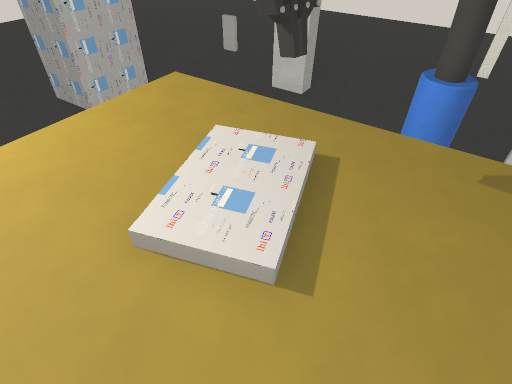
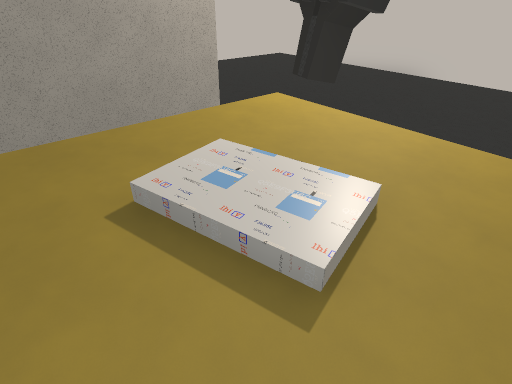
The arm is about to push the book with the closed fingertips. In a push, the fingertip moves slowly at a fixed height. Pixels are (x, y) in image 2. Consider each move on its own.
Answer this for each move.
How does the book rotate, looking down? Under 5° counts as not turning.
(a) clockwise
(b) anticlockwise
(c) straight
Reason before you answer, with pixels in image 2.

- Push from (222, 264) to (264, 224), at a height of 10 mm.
Center of mass: (255, 192)
Looking along the push, its line passes 33 mm right of the center of mass.
Pushing on the right turns it counterclockwise.
Answer: b

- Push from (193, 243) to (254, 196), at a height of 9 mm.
Center of mass: (255, 192)
Looking along the push, its line passes 1 mm right of the center of mass.
That leaves almost no lever to turn it.
Answer: c

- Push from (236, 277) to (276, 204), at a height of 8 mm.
Center of mass: (255, 192)
Looking along the push, its line passes 23 mm right of the center of mass.
Pushing on the right turns it counterclockwise.
Answer: b

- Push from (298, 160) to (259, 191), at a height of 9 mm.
Center of mass: (255, 192)
The line of the push goes through the center of mass.
That leaves almost no lever to turn it.
Answer: c

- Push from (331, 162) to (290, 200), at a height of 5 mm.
Center of mass: (255, 192)
Looking along the push, its line passes 29 mm left of the center of mass.
Pushing on the left turns it clockwise.
Answer: a

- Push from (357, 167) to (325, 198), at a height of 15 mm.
Center of mass: (255, 192)
Looking along the push, its line passes 59 mm left of the center of mass.
Pushing on the left turns it clockwise.
Answer: a

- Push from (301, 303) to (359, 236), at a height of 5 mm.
Center of mass: (255, 192)
Looking along the push, its line passes 99 mm right of the center of mass.
Pushing on the right turns it counterclockwise.
Answer: b

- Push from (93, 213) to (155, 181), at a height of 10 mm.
Center of mass: (255, 192)
Looking along the push, its line passes 94 mm left of the center of mass.
Pushing on the left turns it clockwise.
Answer: a
